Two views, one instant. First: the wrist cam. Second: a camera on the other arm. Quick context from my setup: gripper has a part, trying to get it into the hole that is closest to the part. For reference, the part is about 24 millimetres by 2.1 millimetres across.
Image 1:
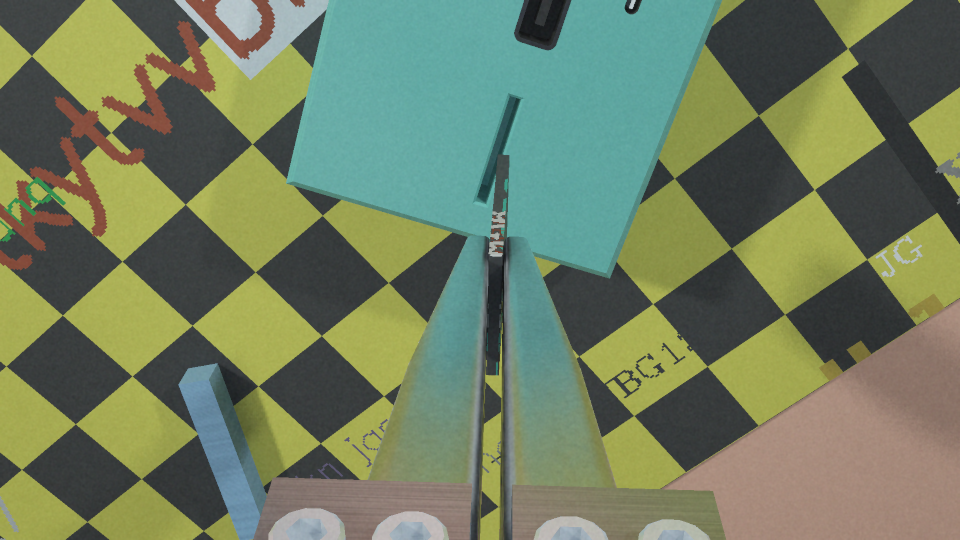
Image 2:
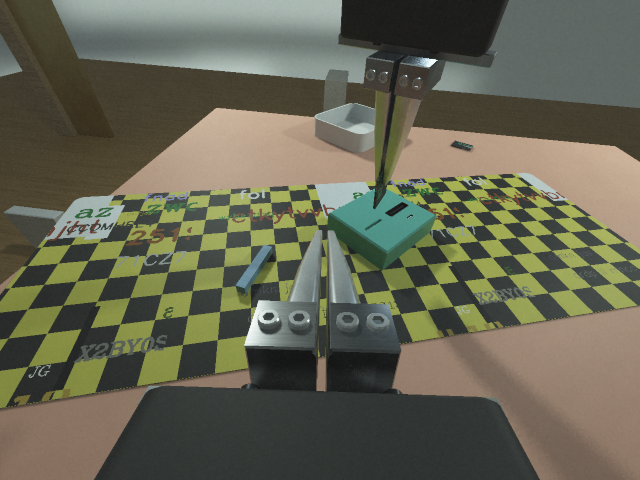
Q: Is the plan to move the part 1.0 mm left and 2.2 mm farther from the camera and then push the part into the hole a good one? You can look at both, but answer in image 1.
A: No. That move goes the wrong way. Tilt the part's rear end 11° closer to the camera, pivoting on its leading end. Roll it 16° clockwise, as seen from its rear end. Shift the part 1.0 mm left and 2.2 mm closer to the camera. Then slide it straight in.

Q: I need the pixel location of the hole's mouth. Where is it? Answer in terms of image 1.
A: (497, 152)

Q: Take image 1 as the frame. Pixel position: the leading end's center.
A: (502, 211)

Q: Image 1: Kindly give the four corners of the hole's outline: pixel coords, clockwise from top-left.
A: (509, 96), (521, 100), (486, 205), (475, 202)

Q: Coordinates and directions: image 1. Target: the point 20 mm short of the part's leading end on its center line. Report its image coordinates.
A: (497, 274)

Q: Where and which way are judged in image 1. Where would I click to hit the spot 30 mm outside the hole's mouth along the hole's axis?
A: (496, 201)

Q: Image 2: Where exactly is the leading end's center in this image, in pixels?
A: (379, 200)

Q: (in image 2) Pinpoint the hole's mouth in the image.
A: (373, 224)

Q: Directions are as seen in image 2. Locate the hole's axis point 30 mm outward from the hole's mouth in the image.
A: (379, 198)

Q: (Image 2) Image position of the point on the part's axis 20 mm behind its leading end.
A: (381, 183)

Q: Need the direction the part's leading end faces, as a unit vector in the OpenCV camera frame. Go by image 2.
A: [0.07, 0.63, 0.78]

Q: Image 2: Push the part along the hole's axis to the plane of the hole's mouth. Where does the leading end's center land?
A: (373, 225)

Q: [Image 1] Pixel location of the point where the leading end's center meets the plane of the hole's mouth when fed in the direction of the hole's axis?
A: (502, 162)

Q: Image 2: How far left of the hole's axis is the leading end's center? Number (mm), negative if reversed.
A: -0.5
